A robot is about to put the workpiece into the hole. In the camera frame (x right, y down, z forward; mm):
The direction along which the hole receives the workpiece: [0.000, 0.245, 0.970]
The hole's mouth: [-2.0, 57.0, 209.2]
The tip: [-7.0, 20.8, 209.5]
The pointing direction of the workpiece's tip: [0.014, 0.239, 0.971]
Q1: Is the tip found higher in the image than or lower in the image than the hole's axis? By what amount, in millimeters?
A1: higher, 35.2 mm
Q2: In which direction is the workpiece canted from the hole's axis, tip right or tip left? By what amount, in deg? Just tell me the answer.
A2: right, 1 degree
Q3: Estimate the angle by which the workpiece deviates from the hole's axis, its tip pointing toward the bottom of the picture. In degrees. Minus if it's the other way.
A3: 0
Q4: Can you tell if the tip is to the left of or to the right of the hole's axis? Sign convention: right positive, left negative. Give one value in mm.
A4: -5.0
